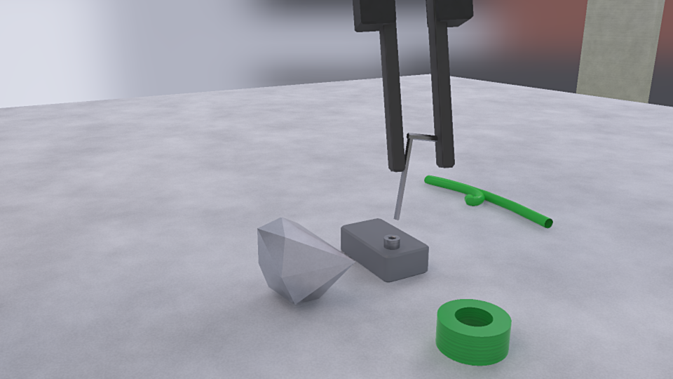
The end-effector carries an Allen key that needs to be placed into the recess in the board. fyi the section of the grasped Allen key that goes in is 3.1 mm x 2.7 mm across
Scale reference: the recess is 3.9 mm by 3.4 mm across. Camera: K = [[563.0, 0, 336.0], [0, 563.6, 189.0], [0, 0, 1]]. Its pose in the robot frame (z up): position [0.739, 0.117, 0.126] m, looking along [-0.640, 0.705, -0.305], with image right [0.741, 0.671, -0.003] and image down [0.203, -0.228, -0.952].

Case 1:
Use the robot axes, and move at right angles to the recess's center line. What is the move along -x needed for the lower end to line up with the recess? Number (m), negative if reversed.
0.000

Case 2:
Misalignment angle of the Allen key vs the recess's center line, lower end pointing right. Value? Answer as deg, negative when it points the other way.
-7.7

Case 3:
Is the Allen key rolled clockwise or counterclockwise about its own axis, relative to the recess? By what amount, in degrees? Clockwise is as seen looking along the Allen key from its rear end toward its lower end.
Can't tell exactly from this view: somewhere between 46.0° clockwise and 26.0° counterclockwise. A closer look or another angle would help.

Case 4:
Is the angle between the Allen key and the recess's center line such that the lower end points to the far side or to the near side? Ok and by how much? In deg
5.5° to the near side

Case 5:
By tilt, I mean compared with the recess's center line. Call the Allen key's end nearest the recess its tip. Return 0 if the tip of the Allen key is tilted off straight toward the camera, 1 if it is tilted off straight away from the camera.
0

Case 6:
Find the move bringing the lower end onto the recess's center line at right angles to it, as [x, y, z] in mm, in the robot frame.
[-0.5, -2.5, 0.0]

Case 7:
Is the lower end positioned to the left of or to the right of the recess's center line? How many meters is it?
0.002 m right

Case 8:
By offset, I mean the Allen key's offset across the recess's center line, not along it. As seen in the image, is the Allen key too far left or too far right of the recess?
Too far right

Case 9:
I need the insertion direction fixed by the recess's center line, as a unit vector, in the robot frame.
[0.00, 0.00, -1.00]

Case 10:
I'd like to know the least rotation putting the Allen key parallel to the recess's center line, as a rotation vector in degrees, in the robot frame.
[9, -3, 0]
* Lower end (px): (396, 219)
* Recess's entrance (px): (392, 237)
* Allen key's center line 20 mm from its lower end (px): (403, 179)
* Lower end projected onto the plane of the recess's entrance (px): (395, 236)
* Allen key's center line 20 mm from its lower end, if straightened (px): (397, 179)
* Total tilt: 9.4°
